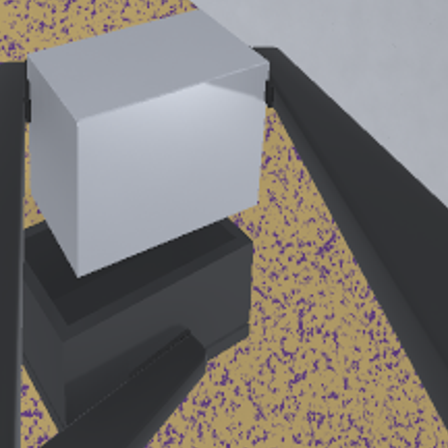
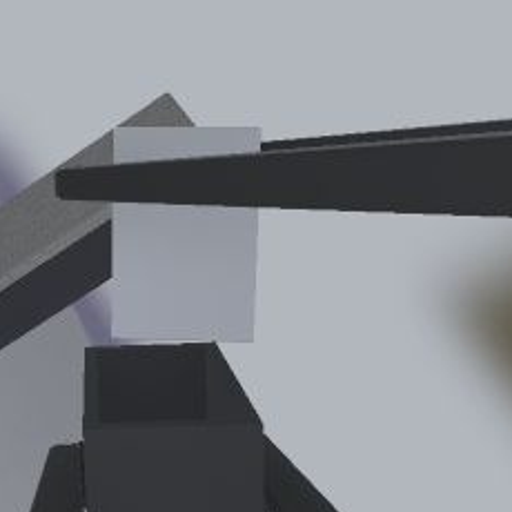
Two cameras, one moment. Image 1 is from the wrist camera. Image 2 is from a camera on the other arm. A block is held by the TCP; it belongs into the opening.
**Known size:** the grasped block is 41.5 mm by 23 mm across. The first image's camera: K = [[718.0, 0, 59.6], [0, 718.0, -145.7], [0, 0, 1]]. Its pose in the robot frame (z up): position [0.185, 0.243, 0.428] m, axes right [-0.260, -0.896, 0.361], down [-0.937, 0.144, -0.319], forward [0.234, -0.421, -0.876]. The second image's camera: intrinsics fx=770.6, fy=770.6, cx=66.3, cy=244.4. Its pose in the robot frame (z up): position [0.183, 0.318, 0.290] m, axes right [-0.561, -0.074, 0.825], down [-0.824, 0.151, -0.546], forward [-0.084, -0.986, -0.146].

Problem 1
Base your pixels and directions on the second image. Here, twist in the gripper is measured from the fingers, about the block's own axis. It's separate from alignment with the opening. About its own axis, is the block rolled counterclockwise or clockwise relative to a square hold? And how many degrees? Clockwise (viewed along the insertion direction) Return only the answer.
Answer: Counterclockwise, 22.4°
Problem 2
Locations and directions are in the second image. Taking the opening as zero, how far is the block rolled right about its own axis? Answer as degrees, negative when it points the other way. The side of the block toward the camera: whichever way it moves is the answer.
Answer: -4.3
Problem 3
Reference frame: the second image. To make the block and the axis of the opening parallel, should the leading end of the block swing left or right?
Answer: Right
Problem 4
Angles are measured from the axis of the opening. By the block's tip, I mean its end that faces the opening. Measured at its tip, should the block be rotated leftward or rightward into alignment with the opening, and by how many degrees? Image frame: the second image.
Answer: Rightward, 2.6°
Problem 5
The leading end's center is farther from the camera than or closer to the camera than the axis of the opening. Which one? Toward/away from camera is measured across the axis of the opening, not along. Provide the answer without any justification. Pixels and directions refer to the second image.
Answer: Farther
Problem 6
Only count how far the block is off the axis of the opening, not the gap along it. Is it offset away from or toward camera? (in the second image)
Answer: Away
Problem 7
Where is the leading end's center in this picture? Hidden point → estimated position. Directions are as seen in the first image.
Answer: (142, 200)
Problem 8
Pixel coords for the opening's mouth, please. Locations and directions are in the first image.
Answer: (125, 240)
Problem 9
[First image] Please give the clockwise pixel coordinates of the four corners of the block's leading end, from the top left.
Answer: (30, 194), (193, 138), (257, 205), (77, 278)
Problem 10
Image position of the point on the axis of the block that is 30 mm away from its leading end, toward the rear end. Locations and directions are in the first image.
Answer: (146, 77)
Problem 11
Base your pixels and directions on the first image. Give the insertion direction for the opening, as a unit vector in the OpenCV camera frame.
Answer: [0.03, 0.97, 0.26]
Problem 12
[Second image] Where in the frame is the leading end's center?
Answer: (177, 311)
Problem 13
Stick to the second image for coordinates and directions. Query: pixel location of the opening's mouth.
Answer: (159, 379)
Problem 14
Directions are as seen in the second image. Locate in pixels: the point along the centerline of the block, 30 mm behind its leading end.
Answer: (180, 152)
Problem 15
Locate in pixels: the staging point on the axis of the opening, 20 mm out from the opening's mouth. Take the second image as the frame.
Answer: (156, 275)
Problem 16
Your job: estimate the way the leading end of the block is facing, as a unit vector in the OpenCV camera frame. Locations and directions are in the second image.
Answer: [0.00, 0.99, 0.15]
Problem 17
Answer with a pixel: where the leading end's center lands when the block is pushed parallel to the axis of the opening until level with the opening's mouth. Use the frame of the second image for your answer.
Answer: (179, 375)
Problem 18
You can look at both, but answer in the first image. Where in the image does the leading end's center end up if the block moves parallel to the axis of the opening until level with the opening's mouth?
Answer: (142, 249)
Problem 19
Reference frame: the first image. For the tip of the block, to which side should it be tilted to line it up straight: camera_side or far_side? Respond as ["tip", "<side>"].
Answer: ["tip", "camera_side"]
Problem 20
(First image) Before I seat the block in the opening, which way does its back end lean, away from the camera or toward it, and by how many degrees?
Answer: Toward the camera, by 2.2 degrees.
